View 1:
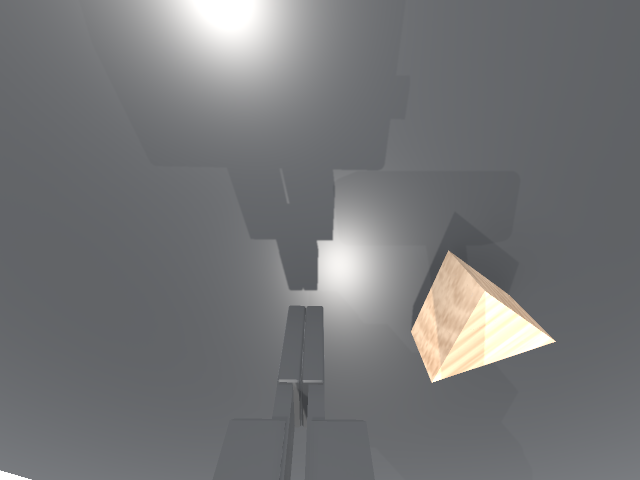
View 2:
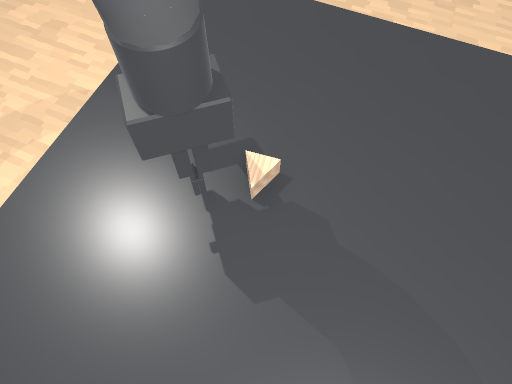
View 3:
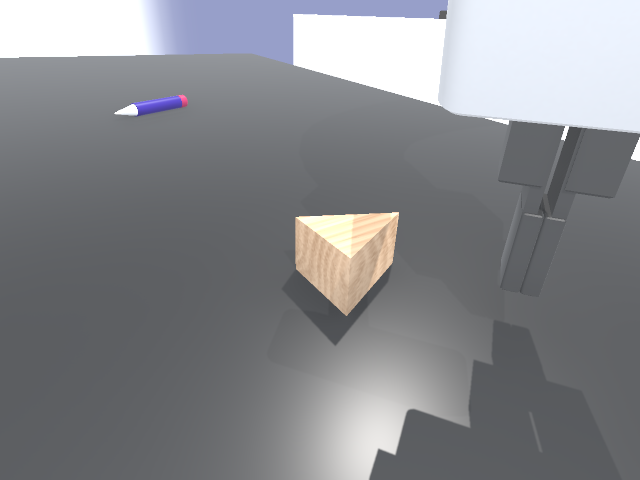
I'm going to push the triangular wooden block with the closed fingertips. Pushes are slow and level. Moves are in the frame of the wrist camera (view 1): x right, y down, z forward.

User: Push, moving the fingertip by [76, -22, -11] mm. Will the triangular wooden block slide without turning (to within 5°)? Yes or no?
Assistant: No

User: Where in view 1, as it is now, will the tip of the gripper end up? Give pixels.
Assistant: [496, 280]
